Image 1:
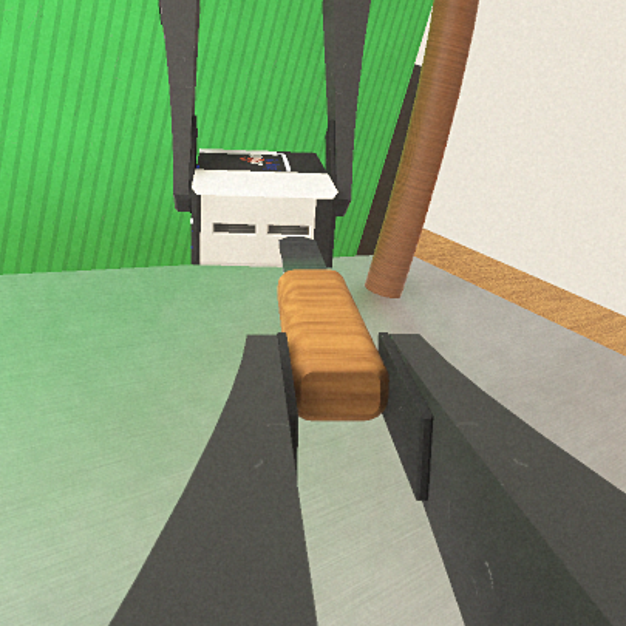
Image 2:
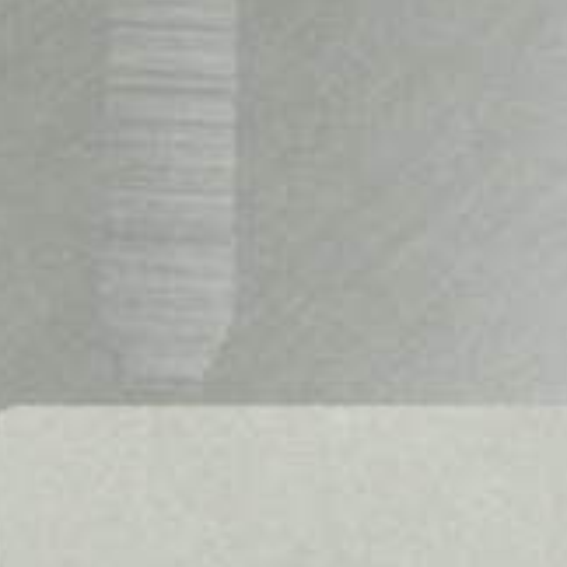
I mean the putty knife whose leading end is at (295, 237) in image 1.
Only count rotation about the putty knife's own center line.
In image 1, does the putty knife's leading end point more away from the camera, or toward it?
away
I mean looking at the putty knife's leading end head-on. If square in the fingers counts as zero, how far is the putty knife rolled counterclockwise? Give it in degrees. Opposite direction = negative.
0
